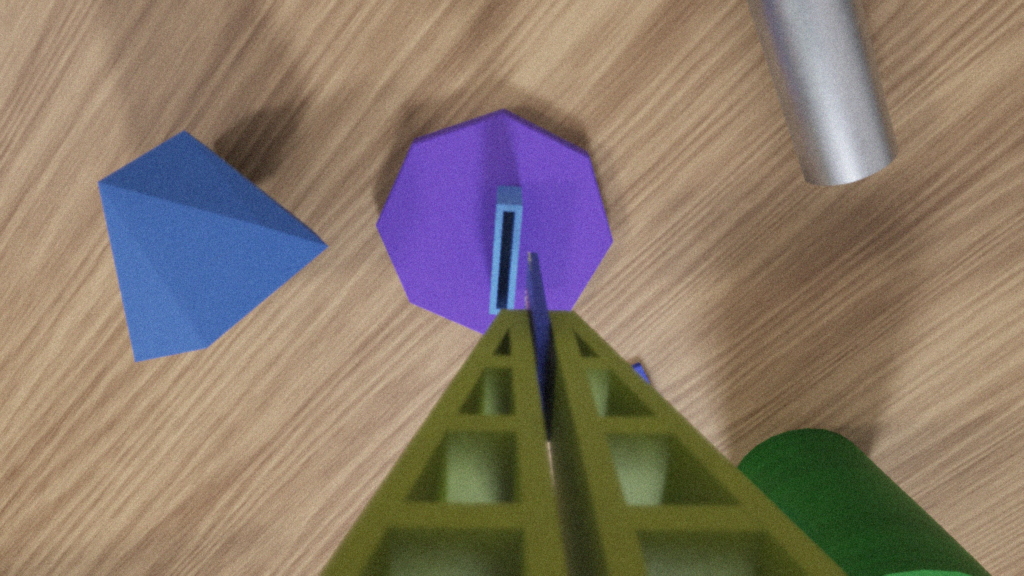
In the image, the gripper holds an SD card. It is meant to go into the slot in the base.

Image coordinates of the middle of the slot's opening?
(505, 262)
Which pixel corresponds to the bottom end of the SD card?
(529, 304)
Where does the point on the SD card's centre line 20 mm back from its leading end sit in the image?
(535, 350)
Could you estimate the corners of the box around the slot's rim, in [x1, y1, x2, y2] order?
[495, 210, 515, 309]
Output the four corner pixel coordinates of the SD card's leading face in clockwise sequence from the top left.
(527, 251), (537, 252), (531, 353), (522, 352)
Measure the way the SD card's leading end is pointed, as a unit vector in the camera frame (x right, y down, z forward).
[-0.02, -0.42, 0.91]
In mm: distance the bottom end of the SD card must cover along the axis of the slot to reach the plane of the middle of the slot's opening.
13.6 mm
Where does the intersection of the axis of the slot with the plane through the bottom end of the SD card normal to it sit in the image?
(505, 288)
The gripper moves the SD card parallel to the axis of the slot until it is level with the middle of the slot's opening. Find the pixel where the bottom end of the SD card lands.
(527, 277)
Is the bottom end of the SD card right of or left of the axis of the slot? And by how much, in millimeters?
5.1 mm right
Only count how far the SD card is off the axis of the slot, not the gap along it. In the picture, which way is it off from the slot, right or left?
right
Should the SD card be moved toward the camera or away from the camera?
toward the camera
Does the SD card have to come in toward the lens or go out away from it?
in
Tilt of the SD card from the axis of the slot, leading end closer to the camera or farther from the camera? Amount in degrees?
2° farther
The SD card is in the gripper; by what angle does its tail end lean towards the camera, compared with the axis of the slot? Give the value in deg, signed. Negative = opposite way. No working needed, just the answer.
2
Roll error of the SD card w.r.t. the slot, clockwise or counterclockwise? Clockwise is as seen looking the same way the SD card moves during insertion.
counterclockwise
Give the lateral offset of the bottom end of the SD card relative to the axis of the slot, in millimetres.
6.5
